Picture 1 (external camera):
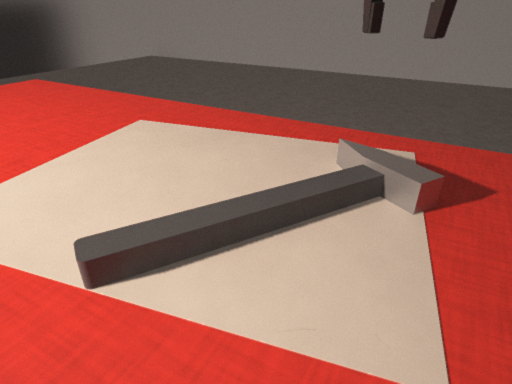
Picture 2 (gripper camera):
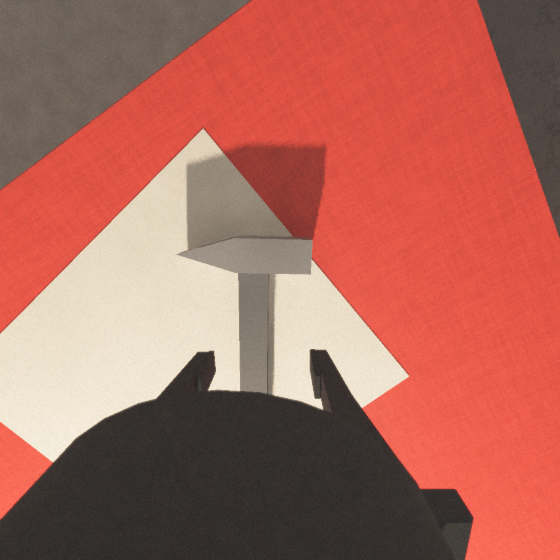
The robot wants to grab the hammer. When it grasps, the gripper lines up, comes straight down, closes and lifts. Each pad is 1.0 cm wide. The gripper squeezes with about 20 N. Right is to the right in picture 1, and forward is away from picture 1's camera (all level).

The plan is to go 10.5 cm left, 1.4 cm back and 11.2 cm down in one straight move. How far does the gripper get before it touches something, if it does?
About 14.2 cm
